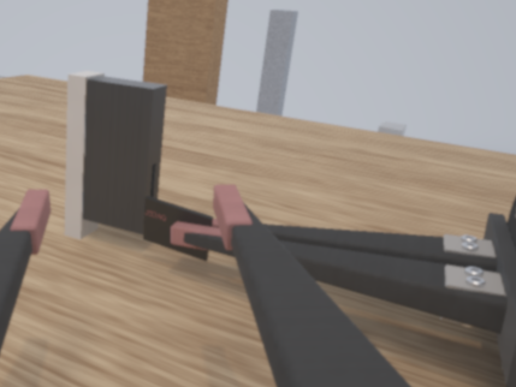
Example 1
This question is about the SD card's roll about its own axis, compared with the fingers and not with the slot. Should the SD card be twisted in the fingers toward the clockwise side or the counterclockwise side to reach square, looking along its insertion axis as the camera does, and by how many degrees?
the clockwise side, 14 degrees
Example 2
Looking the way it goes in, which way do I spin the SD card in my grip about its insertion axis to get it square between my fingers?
Clockwise
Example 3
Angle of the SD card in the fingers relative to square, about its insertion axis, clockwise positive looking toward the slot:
-14°
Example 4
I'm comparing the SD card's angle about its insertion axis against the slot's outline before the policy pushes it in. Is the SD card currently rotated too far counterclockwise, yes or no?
Yes.
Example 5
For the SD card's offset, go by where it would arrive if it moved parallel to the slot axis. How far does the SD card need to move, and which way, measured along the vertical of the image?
13.4 mm toward the top
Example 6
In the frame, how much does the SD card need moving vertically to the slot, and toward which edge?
13.4 mm, toward the top edge
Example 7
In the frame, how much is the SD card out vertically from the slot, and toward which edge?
13.4 mm, toward the bottom edge
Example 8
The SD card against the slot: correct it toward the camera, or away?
away
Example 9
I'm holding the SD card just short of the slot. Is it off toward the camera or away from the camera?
It's off toward the camera.
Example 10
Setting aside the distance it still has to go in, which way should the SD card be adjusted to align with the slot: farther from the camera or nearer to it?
Farther
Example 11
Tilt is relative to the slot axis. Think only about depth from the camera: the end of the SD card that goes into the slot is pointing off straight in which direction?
Toward the camera
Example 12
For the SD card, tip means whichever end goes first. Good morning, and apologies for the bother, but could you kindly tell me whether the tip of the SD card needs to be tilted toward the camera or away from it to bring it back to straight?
Away
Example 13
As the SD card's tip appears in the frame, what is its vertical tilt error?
Tip tilted up
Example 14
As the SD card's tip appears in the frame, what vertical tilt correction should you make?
Tip tilted down
